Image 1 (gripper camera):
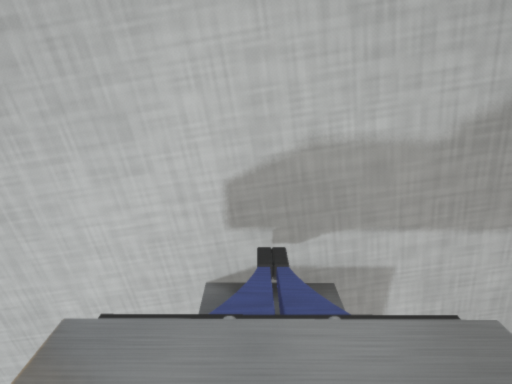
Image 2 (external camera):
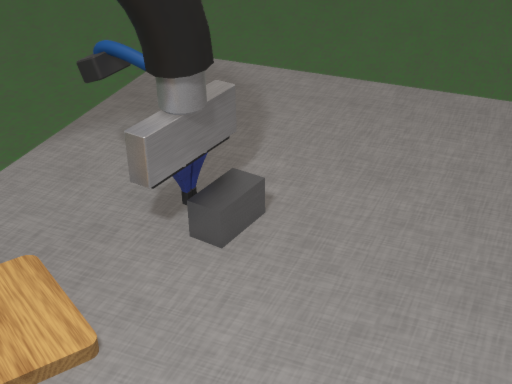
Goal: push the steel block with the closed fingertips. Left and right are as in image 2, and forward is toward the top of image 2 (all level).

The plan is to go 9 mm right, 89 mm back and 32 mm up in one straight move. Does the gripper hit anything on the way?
Yes.
